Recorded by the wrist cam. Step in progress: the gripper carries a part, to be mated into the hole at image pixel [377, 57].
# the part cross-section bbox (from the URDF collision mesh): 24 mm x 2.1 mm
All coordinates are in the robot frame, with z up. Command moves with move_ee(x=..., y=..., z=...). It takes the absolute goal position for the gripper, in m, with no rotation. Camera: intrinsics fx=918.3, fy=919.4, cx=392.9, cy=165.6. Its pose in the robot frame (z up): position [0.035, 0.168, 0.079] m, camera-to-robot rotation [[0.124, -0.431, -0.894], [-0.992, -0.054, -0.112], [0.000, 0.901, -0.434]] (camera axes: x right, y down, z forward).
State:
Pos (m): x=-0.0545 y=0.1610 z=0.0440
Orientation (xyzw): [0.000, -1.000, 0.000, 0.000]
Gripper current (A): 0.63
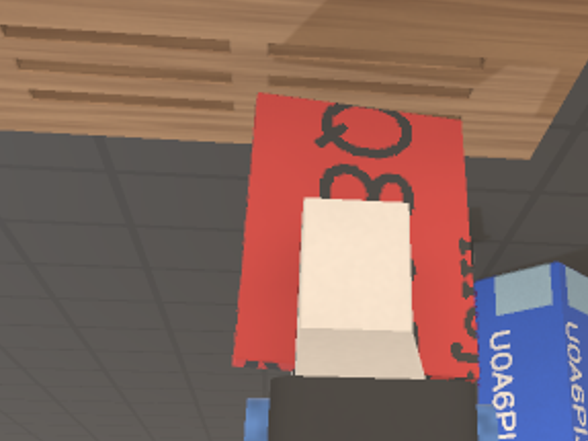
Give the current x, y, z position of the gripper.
x=-0.0545 y=0.1610 z=0.0440
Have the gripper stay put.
move_ee(x=-0.0545, y=0.1610, z=0.0440)
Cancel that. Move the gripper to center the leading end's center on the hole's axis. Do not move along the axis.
move_ee(x=-0.0490, y=0.1596, z=0.0440)
